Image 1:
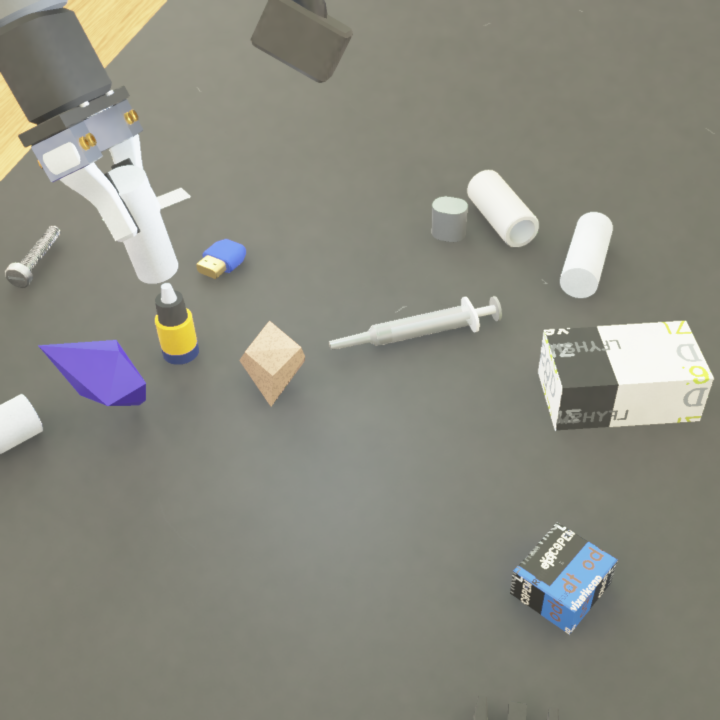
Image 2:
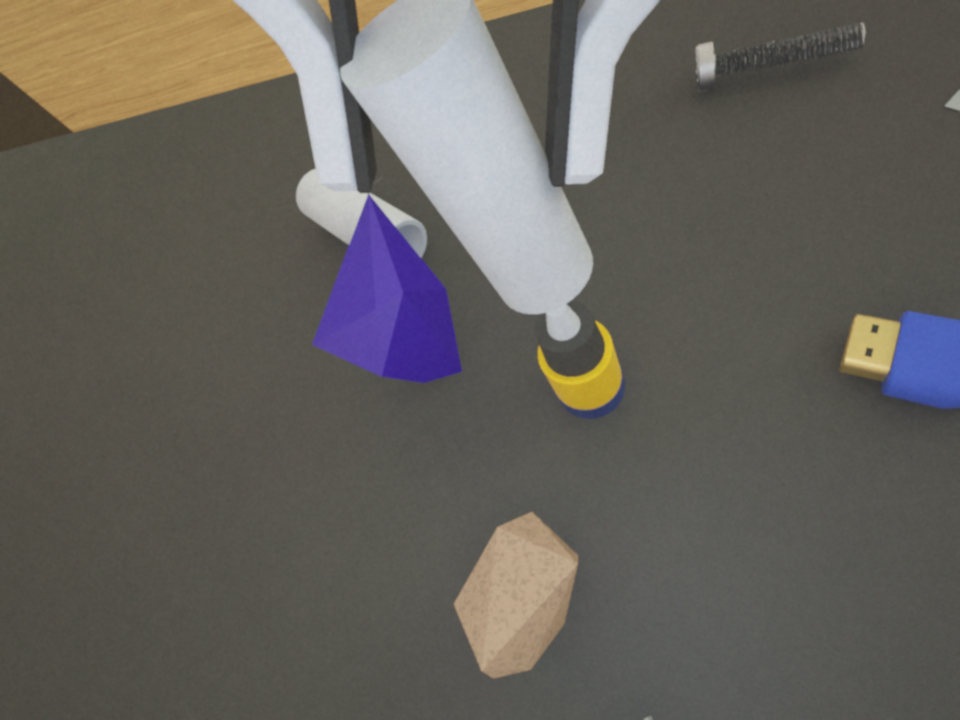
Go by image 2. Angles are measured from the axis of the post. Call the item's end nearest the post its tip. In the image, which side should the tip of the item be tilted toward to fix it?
Left
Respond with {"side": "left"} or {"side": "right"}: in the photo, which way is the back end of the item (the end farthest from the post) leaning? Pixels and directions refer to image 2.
{"side": "left"}
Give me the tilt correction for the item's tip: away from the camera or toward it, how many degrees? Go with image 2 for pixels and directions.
Away from the camera, 6°
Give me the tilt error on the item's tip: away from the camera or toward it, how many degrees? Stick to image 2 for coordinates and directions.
Toward the camera, 6°
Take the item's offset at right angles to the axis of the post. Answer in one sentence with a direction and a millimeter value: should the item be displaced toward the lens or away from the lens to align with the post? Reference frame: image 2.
It should be displaced 2.3 mm toward the lens.
